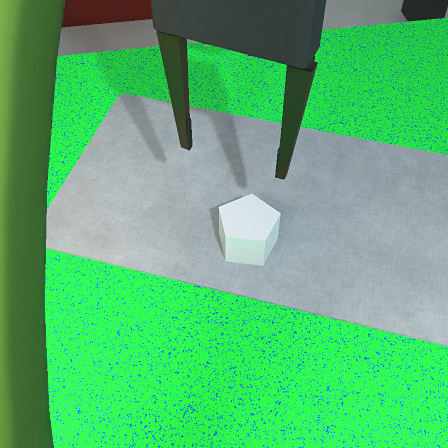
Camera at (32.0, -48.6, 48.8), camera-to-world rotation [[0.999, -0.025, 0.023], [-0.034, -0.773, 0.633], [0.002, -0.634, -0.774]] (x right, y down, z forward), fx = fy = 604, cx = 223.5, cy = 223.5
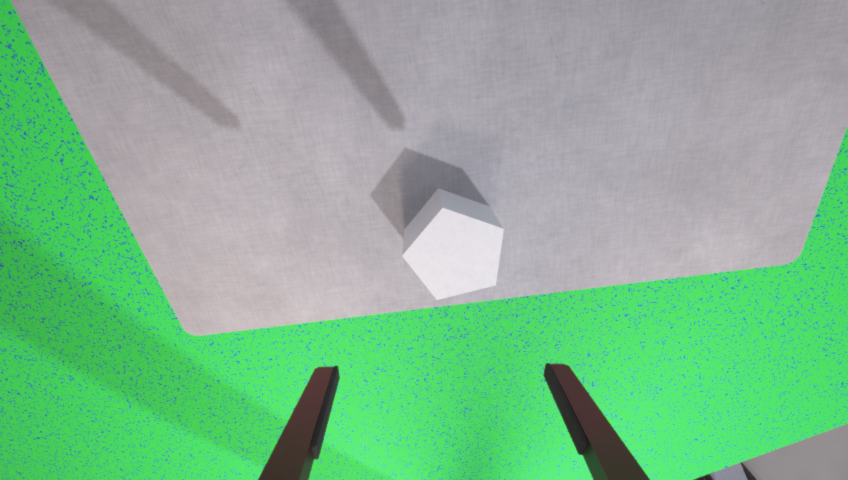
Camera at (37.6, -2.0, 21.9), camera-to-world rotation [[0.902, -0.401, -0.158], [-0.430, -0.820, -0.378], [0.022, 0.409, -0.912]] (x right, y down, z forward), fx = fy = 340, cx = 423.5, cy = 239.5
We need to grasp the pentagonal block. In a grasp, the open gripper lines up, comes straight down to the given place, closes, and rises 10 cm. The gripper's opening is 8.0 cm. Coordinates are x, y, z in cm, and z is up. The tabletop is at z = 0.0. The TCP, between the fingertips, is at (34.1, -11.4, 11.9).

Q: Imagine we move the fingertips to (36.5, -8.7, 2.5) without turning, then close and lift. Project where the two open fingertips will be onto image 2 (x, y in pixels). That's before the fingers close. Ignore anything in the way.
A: (381, 207) and (513, 207)

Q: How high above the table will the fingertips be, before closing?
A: 2.5 cm

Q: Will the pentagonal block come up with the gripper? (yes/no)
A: no
